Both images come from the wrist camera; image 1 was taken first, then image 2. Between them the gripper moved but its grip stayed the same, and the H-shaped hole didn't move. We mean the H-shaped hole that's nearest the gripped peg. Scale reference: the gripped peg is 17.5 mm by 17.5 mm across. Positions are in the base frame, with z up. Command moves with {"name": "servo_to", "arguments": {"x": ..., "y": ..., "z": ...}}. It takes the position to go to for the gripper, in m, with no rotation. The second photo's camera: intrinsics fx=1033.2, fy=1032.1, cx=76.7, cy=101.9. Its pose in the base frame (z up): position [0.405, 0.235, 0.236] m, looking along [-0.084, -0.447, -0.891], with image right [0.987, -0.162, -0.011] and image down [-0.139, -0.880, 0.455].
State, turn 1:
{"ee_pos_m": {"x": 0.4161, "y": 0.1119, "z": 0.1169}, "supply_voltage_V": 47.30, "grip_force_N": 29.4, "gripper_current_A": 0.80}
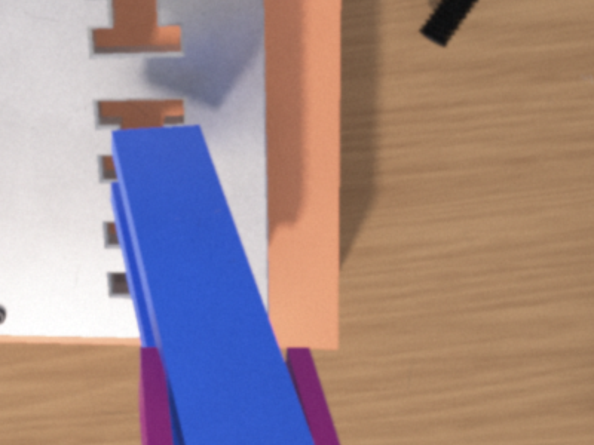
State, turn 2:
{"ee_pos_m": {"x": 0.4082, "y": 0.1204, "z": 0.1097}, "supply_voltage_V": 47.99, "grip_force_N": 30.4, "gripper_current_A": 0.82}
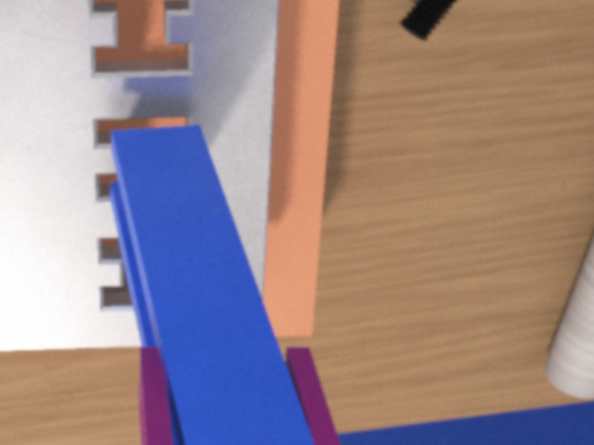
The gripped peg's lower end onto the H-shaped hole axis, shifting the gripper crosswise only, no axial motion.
{"name": "servo_to", "arguments": {"x": 0.4059, "y": 0.1179, "z": 0.1097}}
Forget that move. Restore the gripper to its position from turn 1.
{"name": "servo_to", "arguments": {"x": 0.4161, "y": 0.1119, "z": 0.1169}}
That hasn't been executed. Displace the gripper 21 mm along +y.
{"name": "servo_to", "arguments": {"x": 0.4082, "y": 0.1414, "z": 0.1097}}
